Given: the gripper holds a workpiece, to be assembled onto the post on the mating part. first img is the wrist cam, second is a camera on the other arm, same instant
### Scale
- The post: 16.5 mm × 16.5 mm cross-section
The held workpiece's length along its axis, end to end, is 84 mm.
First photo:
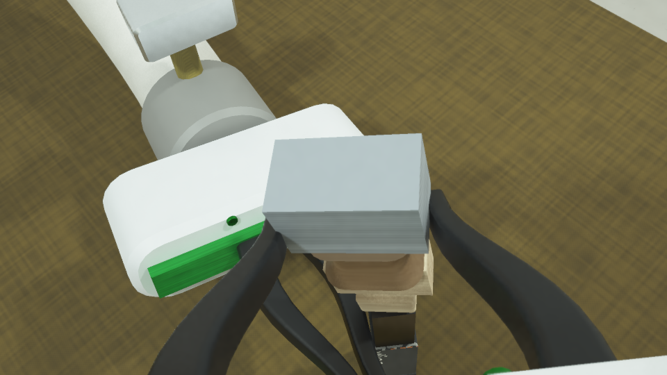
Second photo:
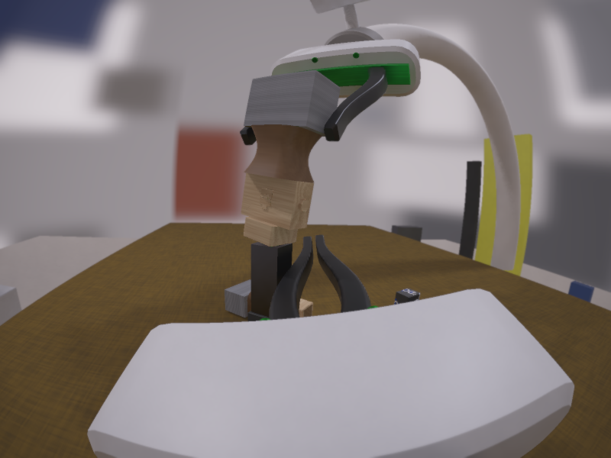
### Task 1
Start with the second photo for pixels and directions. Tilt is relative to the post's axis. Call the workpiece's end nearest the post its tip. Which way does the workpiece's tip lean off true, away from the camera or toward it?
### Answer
Away
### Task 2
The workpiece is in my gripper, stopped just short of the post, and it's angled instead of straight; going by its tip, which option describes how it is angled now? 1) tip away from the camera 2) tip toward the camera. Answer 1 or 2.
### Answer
1
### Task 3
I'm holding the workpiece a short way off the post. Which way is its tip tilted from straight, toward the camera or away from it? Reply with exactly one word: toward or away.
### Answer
away
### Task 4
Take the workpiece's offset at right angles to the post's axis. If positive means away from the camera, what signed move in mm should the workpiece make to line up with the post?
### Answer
+2.4 mm
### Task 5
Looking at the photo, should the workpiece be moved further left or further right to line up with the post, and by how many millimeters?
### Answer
Further right, 1.4 mm
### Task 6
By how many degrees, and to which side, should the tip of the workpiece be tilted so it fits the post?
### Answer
6.1° to the right
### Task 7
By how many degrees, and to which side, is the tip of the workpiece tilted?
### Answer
6.1° to the left
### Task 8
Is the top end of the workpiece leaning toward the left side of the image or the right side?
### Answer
Right side
